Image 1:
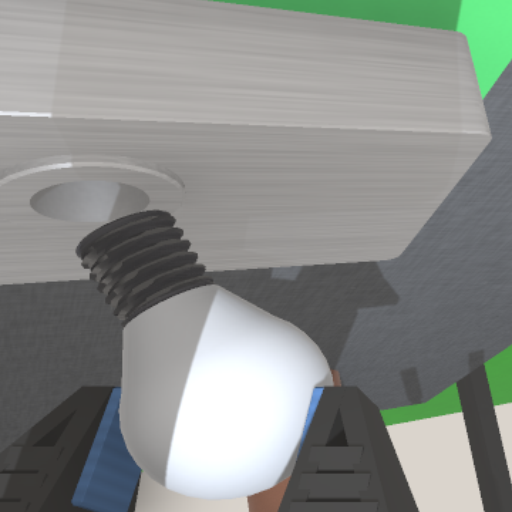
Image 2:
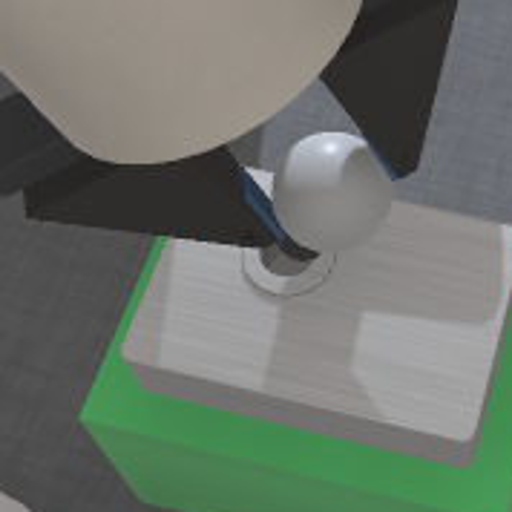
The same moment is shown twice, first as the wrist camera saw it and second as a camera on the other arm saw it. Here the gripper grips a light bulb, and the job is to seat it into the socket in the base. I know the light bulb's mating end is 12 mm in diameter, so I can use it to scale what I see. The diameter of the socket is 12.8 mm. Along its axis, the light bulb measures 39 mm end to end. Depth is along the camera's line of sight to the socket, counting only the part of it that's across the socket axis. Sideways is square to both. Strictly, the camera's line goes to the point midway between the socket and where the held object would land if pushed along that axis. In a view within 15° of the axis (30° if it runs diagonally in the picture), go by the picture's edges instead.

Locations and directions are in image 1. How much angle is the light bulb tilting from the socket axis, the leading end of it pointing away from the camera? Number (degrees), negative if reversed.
-3

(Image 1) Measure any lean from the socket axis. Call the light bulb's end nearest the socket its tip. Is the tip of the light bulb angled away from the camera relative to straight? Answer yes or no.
no

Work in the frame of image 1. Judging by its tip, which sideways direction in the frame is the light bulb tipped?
Left
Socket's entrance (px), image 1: (91, 202)
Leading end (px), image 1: (123, 232)
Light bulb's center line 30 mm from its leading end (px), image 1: (247, 424)
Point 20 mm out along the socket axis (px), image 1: (106, 345)
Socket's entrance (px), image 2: (288, 251)
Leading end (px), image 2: (300, 236)
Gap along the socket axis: 0.0052 m
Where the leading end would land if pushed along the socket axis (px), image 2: (303, 247)
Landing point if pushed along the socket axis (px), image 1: (119, 196)
